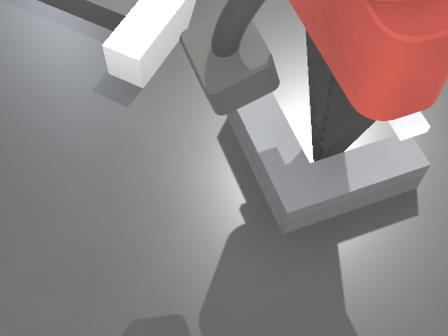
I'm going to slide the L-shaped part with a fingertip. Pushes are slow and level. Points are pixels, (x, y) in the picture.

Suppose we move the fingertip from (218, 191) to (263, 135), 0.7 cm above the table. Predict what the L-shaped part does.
It slides, and turns clockwise by about 20° (seen from above).
